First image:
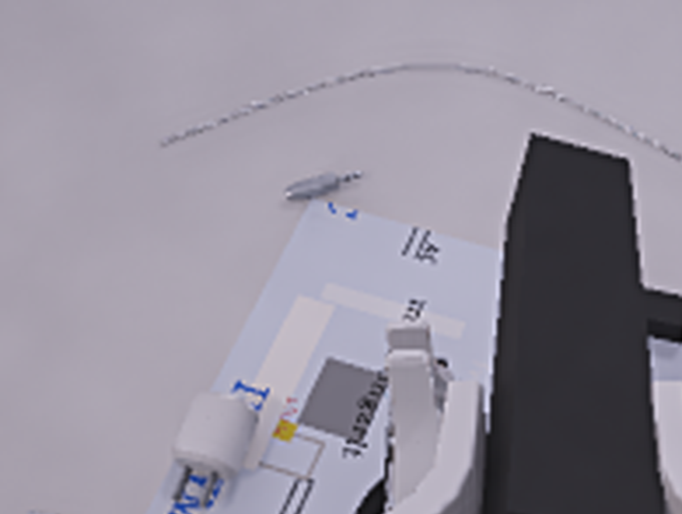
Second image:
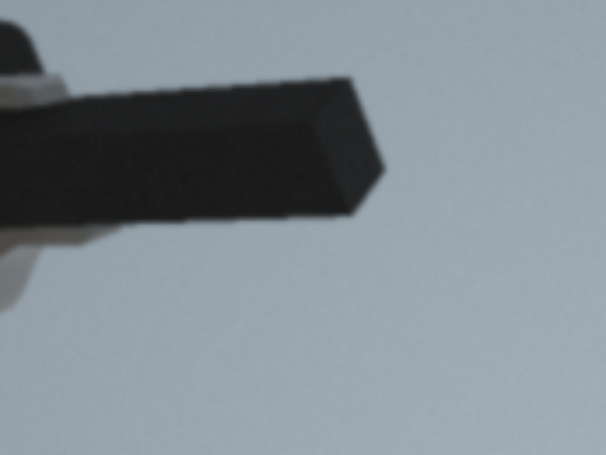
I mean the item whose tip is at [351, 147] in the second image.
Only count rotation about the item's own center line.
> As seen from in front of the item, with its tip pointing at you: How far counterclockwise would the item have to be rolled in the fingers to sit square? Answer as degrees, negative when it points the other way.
-16
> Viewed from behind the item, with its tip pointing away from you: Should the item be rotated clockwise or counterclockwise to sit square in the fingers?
Counterclockwise
